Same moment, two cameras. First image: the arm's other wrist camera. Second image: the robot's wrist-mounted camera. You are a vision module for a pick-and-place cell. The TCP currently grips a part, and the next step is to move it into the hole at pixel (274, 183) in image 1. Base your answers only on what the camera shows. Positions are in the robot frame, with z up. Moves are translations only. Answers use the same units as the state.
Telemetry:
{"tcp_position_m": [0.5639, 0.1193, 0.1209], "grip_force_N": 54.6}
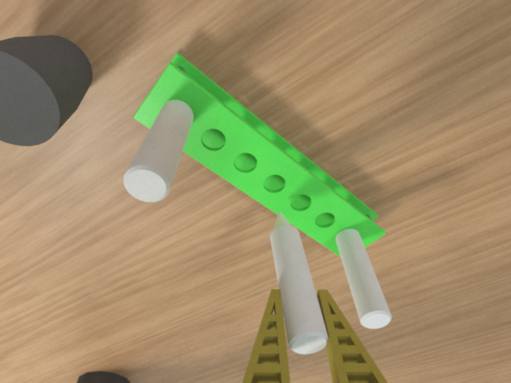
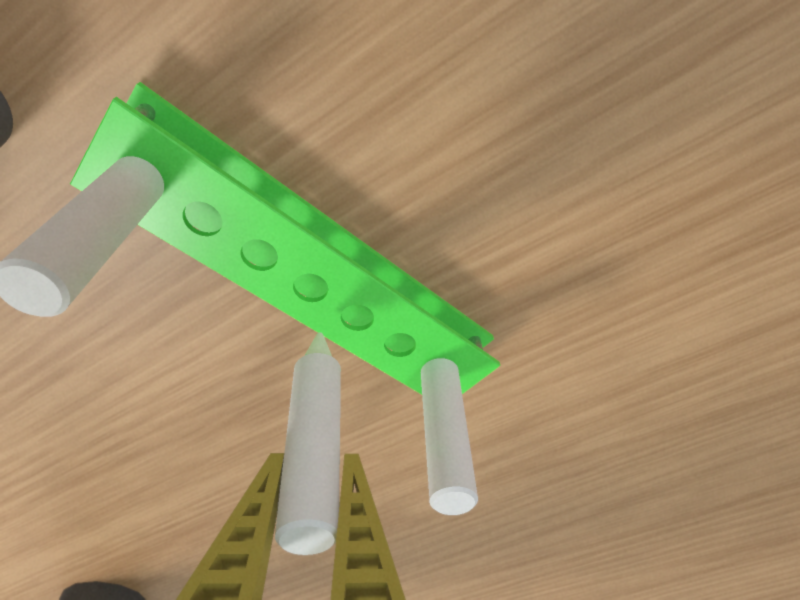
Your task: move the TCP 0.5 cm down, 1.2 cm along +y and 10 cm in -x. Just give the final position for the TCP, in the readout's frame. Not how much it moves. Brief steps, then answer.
Now at [0.5639, 0.1193, 0.1209]
Move by [-0.1000, 0.0120, -0.0050]
x: 0.5639 - 0.1000 = 0.4639
y: 0.1193 + 0.0120 = 0.1313
z: 0.1209 - 0.0050 = 0.1159
So: [0.4639, 0.1313, 0.1159]
